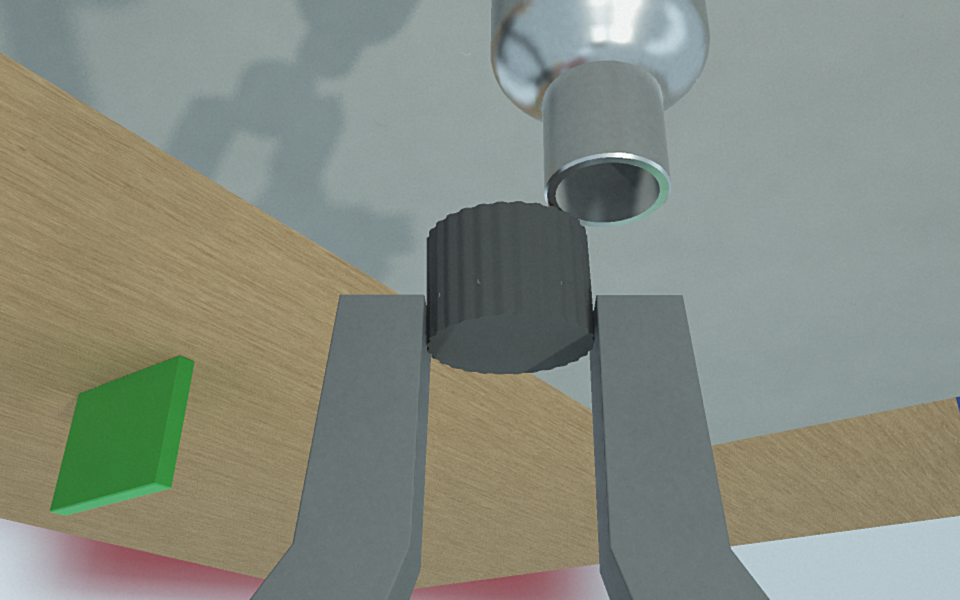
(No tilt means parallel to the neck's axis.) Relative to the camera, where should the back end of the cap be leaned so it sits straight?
Toward the camera

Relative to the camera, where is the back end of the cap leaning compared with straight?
Away from the camera

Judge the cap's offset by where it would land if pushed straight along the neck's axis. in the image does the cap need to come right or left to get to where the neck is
right

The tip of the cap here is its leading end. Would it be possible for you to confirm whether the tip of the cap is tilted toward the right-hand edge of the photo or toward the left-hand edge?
It is tilted toward the left-hand edge.

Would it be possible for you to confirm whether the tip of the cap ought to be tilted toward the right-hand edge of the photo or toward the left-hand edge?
It ought to be tilted toward the right-hand edge.

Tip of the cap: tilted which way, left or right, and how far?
2° to the left

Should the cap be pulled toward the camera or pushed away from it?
pulled

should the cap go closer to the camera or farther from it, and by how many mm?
closer to the camera, 5 mm
